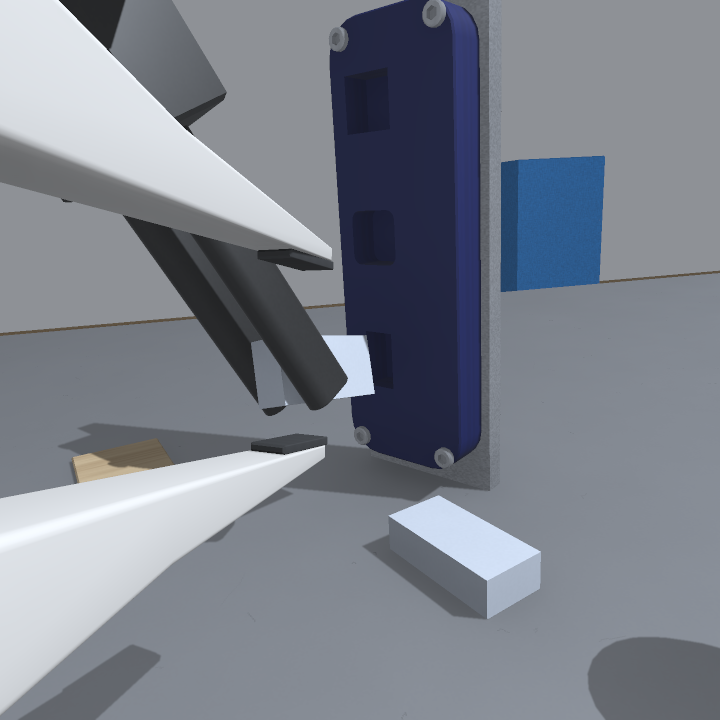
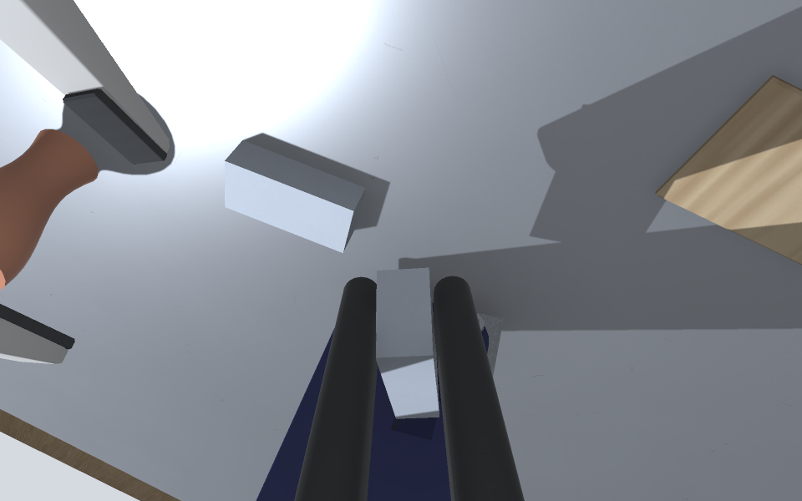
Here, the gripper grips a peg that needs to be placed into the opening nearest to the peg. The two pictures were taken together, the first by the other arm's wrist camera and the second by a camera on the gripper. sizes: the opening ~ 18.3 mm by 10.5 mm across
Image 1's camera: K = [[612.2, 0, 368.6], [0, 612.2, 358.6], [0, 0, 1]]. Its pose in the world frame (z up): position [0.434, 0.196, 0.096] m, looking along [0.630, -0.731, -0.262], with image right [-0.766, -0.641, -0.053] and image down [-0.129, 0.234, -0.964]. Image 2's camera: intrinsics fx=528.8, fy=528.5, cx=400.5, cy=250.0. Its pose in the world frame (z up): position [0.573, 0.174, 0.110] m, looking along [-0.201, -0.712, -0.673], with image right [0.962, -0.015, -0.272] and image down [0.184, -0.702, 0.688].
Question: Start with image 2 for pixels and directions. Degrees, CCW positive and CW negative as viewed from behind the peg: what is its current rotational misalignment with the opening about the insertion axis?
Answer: 16°

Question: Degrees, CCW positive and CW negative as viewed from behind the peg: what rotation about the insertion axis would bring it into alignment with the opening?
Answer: -16°

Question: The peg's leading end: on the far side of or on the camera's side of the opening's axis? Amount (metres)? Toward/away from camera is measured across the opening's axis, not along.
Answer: 0.0005 m to the camera's side
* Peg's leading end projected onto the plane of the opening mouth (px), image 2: [416, 404]

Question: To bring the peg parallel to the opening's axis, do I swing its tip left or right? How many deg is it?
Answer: 4° left

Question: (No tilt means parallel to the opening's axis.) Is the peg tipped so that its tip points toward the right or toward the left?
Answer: Its tip points toward the right.
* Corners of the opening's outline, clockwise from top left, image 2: [409, 368], [447, 377], [431, 440], [390, 429]
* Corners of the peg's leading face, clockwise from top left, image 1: [341, 340], [366, 335], [374, 393], [349, 397]

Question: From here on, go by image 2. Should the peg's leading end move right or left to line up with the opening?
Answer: Right
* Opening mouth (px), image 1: [379, 359]
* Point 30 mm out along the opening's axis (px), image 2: [421, 334]
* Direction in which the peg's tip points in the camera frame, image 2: [0.09, 0.55, 0.83]
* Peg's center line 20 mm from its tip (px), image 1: [313, 369]
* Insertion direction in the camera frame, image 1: [0.64, -0.23, 0.73]
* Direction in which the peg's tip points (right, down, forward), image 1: [0.62, -0.04, 0.78]
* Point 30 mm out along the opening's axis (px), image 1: [314, 384]
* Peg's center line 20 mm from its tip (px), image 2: [410, 348]

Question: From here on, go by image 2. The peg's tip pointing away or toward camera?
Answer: away

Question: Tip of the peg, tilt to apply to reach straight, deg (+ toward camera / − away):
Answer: 11°
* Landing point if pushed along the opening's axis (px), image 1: [381, 358]
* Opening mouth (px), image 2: [420, 402]
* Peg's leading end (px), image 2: [416, 380]
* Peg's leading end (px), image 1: [357, 366]

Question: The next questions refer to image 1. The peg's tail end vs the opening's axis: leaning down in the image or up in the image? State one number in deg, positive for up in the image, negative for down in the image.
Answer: 10

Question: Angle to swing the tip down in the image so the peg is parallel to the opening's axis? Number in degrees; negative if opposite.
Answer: -10
